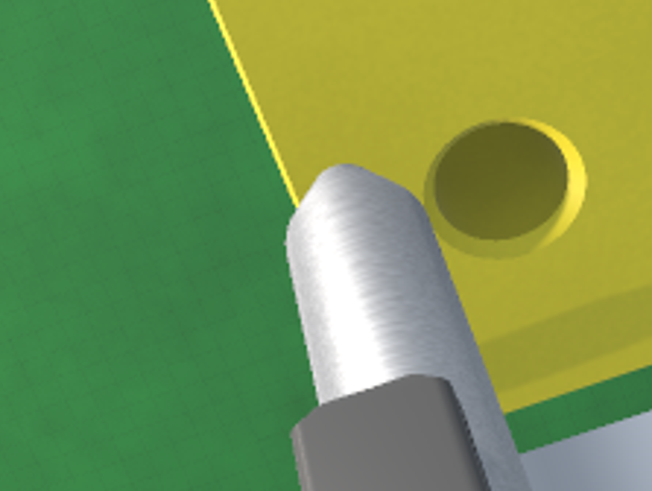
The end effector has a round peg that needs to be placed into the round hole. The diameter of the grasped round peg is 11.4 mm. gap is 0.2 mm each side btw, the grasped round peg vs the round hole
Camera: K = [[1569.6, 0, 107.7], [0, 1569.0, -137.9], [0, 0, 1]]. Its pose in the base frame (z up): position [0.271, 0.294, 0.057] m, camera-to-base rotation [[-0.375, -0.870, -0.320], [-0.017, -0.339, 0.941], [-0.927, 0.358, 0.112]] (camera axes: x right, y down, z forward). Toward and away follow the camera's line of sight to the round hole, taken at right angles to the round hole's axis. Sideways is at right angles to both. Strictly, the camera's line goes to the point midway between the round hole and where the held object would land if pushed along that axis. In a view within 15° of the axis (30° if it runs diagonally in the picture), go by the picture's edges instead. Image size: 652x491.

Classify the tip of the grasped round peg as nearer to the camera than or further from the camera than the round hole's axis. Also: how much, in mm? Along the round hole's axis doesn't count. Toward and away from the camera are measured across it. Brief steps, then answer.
Tip at (344, 192), round hole at (504, 189)
Gap along the axis ≈ 5.4 mm
Pushed straight in, it lands at (334, 159)
Its miss has a component of 85.8 px nearer to the camera
Scale that way ≈ 10.1 px/mm
Offset = 85.8 / 10.1 = 8.5 mm
Final answer: 8.5 mm nearer
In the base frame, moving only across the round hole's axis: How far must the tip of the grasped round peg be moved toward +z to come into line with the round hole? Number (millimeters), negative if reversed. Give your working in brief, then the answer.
Move to the right ≈ 12.5 mm, along [0.00, 0.00, -1.00]
Move further from the camera ≈ 8.5 mm, along [-1.00, 0.00, 0.00]
z: 12.5 × -1.0 + 8.5 × 0.0 = -12.5 mm
Final answer: -12.5
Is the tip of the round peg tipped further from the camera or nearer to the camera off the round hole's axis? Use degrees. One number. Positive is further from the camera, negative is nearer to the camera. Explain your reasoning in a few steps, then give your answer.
If it were straight, the round peg would be seen about 33° from end-on
It's seen about 33° from end-on
Its back end leans 33 - 33 = 0°
Final answer: 0
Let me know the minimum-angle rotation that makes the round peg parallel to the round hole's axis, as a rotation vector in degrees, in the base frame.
[0, 0, 0]
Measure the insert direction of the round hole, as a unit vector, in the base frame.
[0.00, 1.00, 0.00]
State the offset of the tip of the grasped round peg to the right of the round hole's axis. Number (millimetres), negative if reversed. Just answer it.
-12.5
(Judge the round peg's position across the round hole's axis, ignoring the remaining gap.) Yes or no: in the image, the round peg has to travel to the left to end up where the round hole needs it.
No
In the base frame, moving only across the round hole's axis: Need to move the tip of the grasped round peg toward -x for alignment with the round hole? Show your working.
Move to the right ≈ 12.5 mm, along [0.00, 0.00, -1.00]
Move further from the camera ≈ 8.5 mm, along [-1.00, 0.00, 0.00]
x: 12.5 × 0.0 + 8.5 × -1.0 = -8.5 mm
Final answer: yes
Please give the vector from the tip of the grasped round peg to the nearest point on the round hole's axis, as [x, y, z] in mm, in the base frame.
[-8.5, 0.0, -12.5]
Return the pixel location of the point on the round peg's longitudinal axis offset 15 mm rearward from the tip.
(377, 303)
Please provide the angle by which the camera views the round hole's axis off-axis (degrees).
35
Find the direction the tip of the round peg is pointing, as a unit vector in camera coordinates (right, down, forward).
[-0.02, -0.34, 0.94]
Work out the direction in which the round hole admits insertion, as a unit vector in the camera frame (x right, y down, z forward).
[-0.02, -0.34, 0.94]
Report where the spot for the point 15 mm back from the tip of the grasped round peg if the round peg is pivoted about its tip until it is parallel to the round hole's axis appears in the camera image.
(377, 303)
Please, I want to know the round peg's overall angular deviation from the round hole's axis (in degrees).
0
